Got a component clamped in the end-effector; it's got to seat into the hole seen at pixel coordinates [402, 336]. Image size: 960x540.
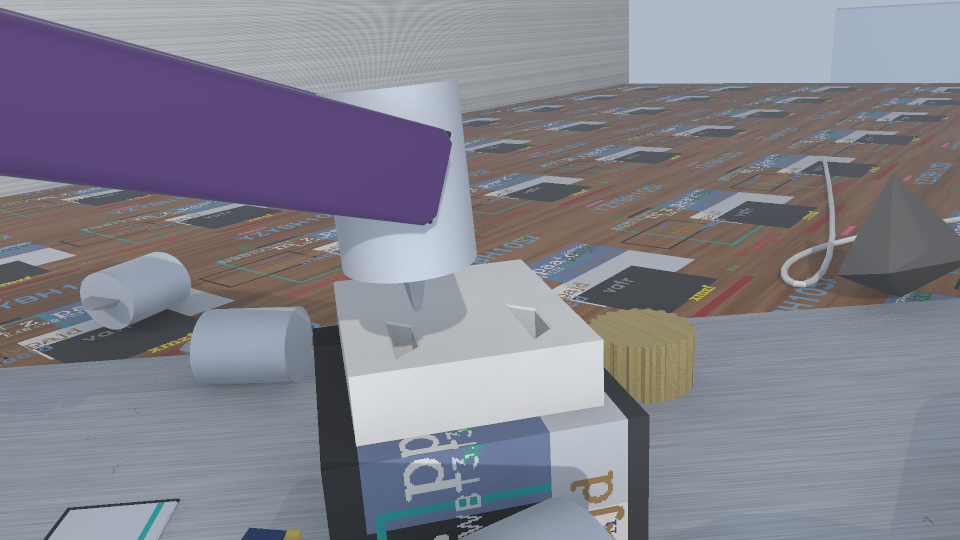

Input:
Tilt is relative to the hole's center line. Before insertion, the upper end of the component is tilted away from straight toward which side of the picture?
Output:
Left

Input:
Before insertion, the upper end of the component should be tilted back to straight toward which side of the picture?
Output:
Right

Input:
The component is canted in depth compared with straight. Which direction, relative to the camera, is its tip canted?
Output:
Toward the camera

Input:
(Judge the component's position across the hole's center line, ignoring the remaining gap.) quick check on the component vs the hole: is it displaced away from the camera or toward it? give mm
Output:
toward the camera, 21.4 mm

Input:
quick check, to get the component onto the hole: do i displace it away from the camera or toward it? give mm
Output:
away from the camera, 21.4 mm

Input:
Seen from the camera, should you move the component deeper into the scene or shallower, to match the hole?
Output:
Deeper

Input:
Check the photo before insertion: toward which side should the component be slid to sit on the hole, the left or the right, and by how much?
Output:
The left, 3.3 mm

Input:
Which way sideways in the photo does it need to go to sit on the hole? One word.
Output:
left
